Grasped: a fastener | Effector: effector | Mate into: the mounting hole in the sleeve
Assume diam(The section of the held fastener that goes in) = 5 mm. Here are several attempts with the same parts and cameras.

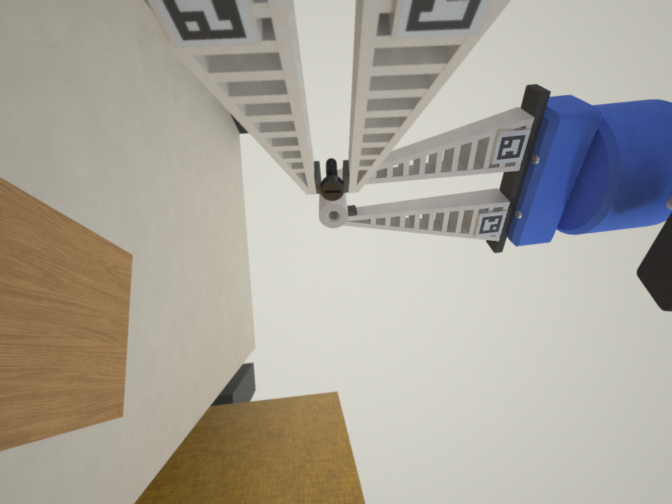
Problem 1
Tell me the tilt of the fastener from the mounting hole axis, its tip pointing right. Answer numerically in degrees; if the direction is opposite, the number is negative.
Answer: 0
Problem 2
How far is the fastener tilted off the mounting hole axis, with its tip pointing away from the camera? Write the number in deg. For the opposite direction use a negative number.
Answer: 0
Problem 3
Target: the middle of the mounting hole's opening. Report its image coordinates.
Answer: (333, 216)
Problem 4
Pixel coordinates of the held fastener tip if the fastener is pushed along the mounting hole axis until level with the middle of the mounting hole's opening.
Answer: (331, 158)

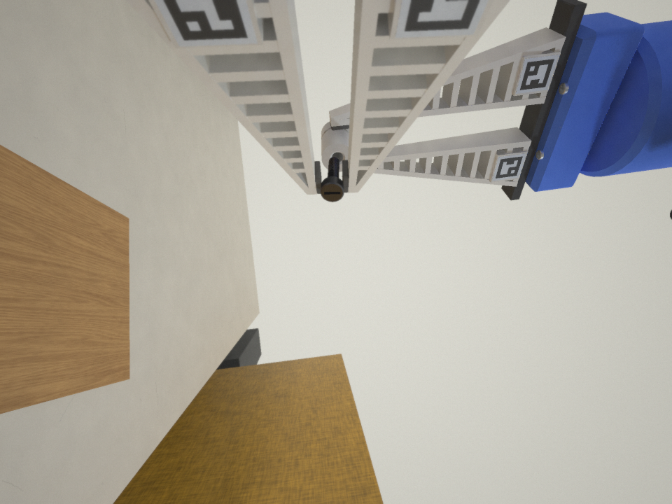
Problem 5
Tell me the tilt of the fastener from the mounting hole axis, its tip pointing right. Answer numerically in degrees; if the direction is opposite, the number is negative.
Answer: 3
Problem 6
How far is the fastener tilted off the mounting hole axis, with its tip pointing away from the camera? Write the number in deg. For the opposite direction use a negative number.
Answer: 2
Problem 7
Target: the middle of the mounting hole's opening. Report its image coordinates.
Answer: (337, 158)
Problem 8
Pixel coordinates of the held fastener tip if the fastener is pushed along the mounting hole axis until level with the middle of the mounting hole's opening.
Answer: (333, 153)
